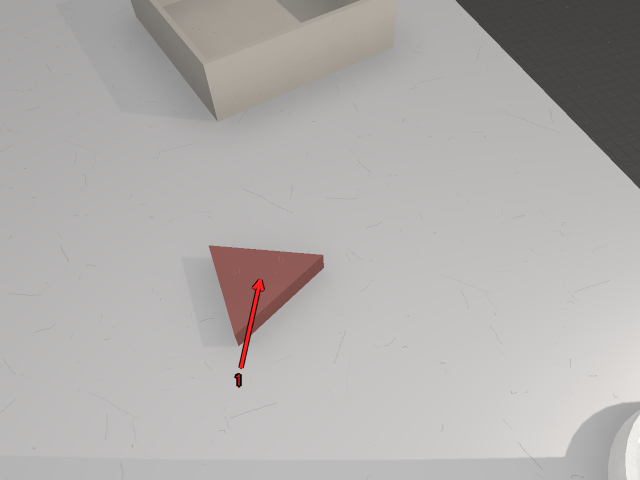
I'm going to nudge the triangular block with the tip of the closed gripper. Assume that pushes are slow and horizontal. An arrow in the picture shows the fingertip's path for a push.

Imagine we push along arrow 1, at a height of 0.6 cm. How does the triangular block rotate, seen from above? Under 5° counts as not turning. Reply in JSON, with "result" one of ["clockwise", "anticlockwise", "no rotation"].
{"result": "clockwise"}
